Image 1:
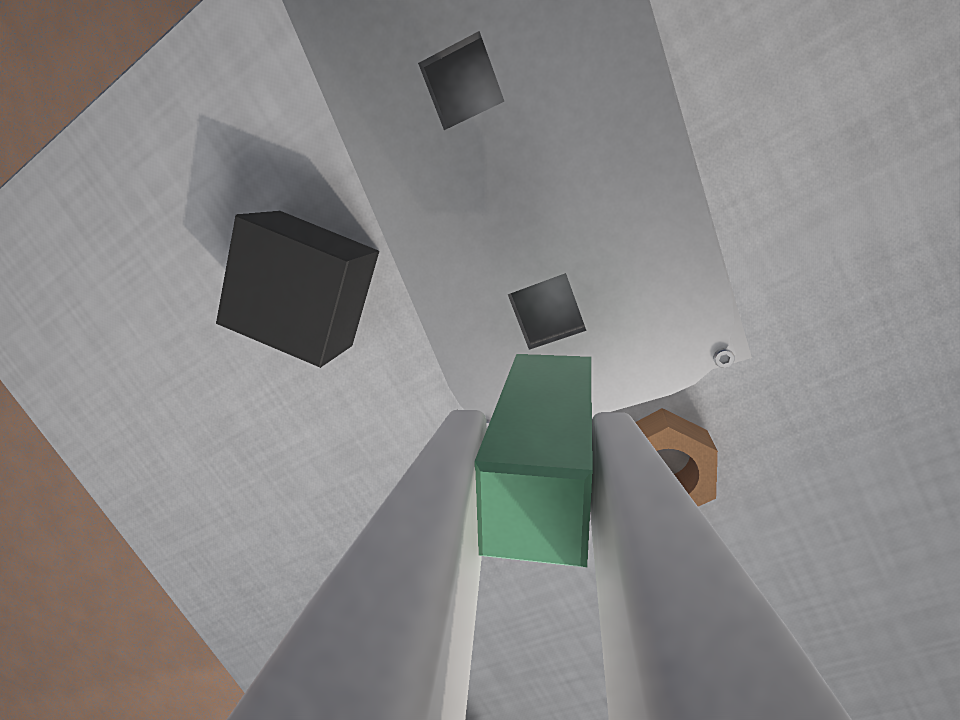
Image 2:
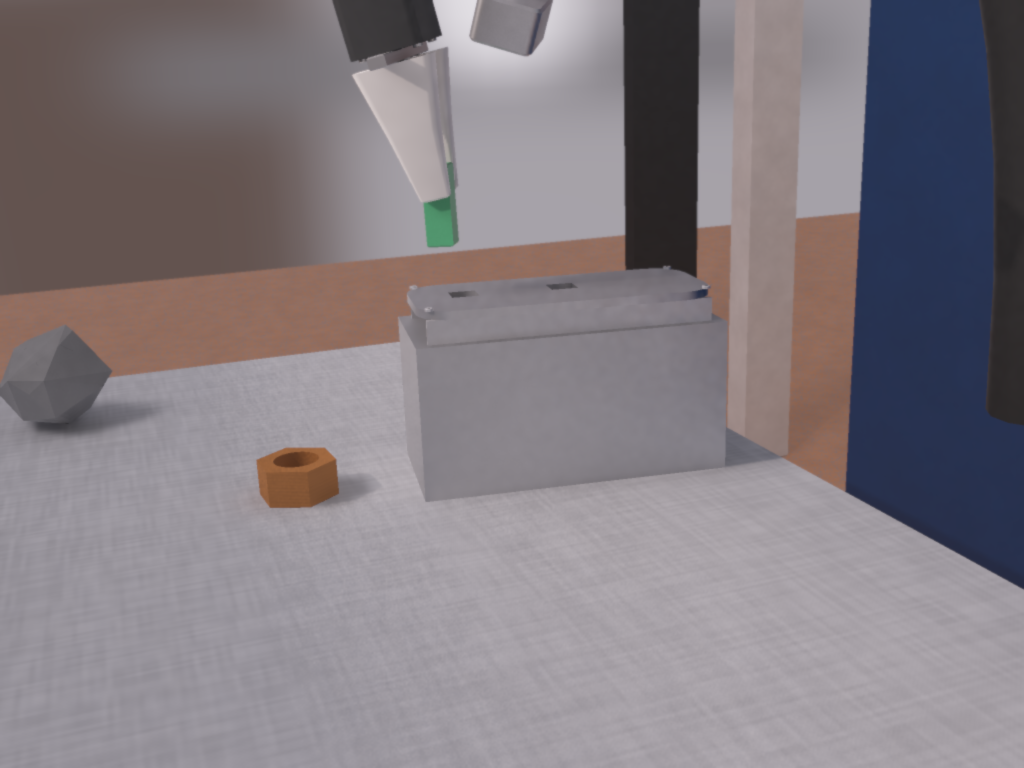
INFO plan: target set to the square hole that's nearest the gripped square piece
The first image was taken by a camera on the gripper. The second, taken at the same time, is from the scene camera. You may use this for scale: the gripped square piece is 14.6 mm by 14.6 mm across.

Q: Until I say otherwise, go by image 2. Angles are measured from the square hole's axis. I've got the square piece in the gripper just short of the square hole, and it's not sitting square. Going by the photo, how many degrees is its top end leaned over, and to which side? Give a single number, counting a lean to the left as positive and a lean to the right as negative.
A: 2°
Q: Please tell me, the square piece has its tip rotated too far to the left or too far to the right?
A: Too far to the right.
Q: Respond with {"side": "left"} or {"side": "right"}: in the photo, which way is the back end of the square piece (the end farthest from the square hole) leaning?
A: {"side": "left"}
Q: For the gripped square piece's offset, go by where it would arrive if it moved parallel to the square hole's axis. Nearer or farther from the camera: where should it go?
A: farther
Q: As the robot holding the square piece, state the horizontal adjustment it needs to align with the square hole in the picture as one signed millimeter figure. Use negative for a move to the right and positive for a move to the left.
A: -9.6 mm
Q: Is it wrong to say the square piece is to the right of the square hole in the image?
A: Yes
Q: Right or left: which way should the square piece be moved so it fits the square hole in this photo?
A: right
